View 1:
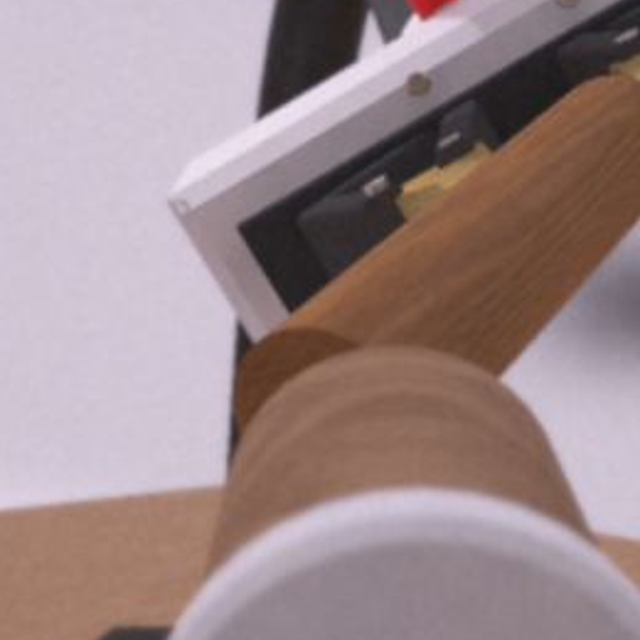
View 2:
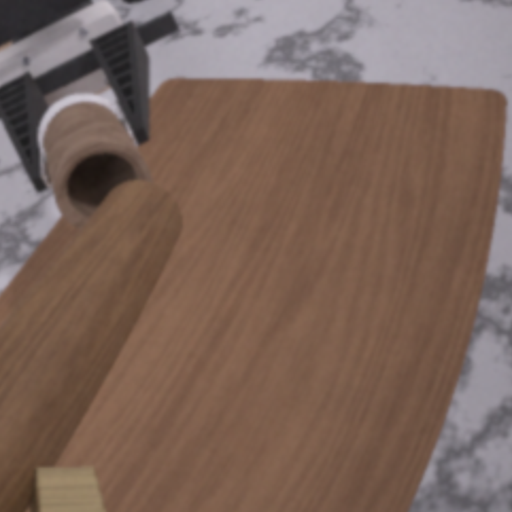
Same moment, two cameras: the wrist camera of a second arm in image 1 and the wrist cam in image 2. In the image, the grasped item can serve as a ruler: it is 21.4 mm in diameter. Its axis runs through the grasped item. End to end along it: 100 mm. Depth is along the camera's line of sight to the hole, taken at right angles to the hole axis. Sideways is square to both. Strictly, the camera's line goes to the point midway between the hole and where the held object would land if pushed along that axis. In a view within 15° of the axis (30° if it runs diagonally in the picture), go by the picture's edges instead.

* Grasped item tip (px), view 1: (321, 422)
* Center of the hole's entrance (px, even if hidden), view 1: (394, 512)
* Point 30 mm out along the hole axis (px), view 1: (385, 416)
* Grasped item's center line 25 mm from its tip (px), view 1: (421, 328)
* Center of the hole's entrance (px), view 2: (103, 189)
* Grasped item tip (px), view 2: (142, 218)
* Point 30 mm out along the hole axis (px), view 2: (123, 241)
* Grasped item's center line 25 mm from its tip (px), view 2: (109, 269)
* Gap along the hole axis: 25 mm
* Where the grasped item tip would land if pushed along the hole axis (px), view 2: (123, 177)
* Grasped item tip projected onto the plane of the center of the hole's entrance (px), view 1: (317, 505)

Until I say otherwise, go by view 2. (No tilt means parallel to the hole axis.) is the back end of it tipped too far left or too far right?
left

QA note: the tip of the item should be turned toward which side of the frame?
Left

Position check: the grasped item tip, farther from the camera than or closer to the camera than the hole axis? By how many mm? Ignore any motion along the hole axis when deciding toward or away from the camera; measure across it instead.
1 mm closer

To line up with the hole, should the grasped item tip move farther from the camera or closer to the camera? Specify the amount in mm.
1 mm farther

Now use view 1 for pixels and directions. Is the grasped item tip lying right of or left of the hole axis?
Left

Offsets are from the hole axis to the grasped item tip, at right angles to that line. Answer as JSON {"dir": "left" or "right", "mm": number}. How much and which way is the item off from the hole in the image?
{"dir": "left", "mm": 7}
